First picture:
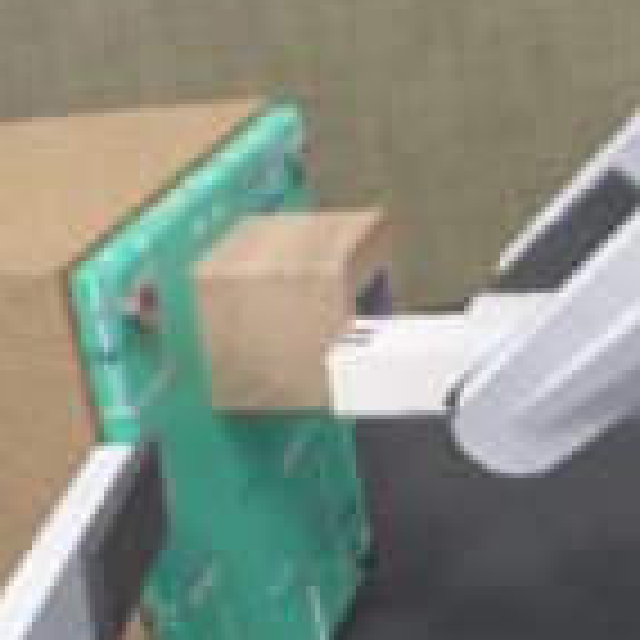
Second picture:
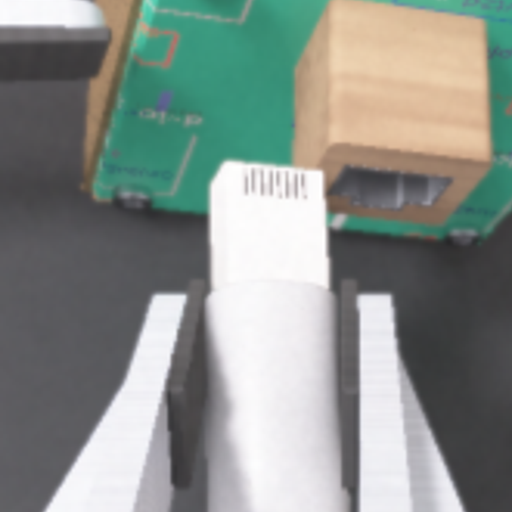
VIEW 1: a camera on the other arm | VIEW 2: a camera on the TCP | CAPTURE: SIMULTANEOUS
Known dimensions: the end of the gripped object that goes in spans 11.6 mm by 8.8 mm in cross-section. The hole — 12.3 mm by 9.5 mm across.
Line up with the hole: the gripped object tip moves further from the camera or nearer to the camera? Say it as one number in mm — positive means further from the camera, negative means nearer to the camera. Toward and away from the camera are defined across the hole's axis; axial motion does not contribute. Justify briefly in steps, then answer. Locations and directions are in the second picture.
The second picture: tip at (265, 177), hole at (389, 186)
The first picture: tip at (343, 366), hole at (376, 308)
Let g be the gap along the axis, d the offset away from the second picture's camera, and s the offset to the right in the second picture
s ≈ -14.6 mm
In the second picture it looks -1.3 mm out along the axis: 0.9 g + 0.43 d + 0.02 s = -1.3
In the first picture it looks 6.3 mm across the axis (down is positive): 0.8 d - 0.6 s = 6.3
Solving: g = 0.3 mm, d = -3.1 mm
=> 3.1
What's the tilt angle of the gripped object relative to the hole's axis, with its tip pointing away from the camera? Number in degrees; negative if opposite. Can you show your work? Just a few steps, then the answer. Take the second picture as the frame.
If it were straight, the gripped object would be seen about 64° from end-on
It's seen about 65° from end-on
Its tail end leans 65 - 64 = 1° further from the camera, so its tip points nearer to the camera
=> -1
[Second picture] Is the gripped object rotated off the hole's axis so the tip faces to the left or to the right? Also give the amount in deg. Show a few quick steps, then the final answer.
Tip at (265, 177)
30 mm back along its center line: (275, 426)
If it were straight, that would be at (261, 426)
The difference has a component of 14.0 px to the right
At about 9.14 px/mm, that's 14.0 / 9.14 = 1.5 mm
Its tail end leans asin(1.5 / 30) = 3° that way, so its tip points to the left
=> 3° left
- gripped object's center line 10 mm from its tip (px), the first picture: (431, 362)
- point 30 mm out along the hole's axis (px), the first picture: (626, 302)
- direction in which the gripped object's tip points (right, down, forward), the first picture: [-0.99, 0.03, 0.16]
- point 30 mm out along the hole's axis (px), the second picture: (393, 430)
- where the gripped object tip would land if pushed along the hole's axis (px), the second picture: (265, 174)
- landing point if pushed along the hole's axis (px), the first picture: (339, 366)
